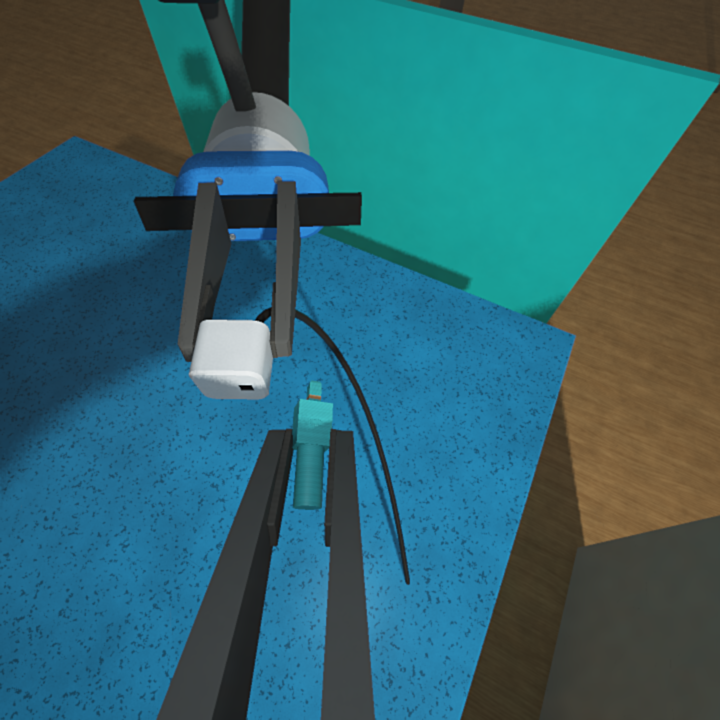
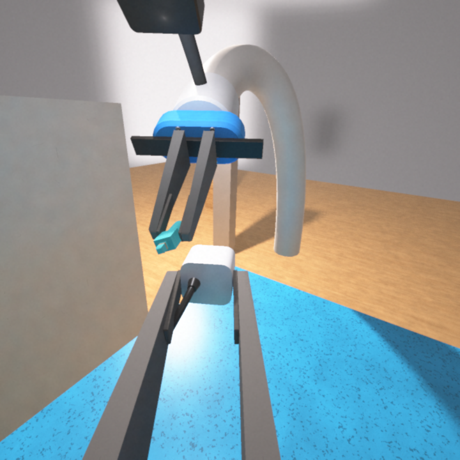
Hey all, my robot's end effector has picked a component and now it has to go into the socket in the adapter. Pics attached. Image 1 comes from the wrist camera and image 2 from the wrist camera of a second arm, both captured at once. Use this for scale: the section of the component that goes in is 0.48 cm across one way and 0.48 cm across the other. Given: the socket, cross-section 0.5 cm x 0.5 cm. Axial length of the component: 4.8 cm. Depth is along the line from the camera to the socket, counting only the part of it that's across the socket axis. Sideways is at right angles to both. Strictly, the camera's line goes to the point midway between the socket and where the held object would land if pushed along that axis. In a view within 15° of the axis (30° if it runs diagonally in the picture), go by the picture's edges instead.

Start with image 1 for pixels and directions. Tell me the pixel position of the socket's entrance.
(246, 387)

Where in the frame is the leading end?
(314, 382)

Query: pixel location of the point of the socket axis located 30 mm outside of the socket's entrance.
(235, 459)

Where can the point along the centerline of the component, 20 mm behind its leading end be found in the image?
(311, 430)

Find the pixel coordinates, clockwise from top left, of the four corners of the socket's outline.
(238, 385), (251, 385), (253, 390), (241, 390)

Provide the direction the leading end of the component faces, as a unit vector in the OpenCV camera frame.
[0.00, -0.88, 0.47]

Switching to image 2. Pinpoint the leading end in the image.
(159, 251)

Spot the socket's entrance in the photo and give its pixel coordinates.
(202, 262)

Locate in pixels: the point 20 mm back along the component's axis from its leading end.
(169, 239)

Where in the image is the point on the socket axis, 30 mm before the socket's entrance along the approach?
(210, 243)

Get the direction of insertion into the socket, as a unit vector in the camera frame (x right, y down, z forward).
[-0.09, 0.36, -0.93]

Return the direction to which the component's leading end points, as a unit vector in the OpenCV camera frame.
[-0.09, 0.36, -0.93]

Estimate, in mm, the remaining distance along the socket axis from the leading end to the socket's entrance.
0.1 mm

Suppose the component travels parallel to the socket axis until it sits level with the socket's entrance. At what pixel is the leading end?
(159, 251)

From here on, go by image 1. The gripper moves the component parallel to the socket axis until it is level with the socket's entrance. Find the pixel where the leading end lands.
(314, 382)

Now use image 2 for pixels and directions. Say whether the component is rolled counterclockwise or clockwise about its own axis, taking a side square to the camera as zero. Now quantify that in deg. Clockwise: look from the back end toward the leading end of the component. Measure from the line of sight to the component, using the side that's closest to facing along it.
Hard to tell from this view: somewhere between 10 degrees counterclockwise and 47 degrees counterclockwise. I'd look again from closer, or from another side.

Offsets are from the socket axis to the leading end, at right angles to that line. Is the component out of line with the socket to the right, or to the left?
left

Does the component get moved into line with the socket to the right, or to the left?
right

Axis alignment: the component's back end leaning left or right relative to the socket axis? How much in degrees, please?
0 degrees

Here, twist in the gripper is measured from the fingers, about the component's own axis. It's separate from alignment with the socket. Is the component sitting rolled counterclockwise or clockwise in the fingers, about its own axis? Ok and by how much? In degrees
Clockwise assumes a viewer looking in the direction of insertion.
19 degrees clockwise

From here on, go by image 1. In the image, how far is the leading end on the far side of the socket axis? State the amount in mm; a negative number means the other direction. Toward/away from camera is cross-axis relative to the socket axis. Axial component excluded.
-11.1

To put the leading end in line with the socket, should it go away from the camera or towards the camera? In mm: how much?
11.1 mm away

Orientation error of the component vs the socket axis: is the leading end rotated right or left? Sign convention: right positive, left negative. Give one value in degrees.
0
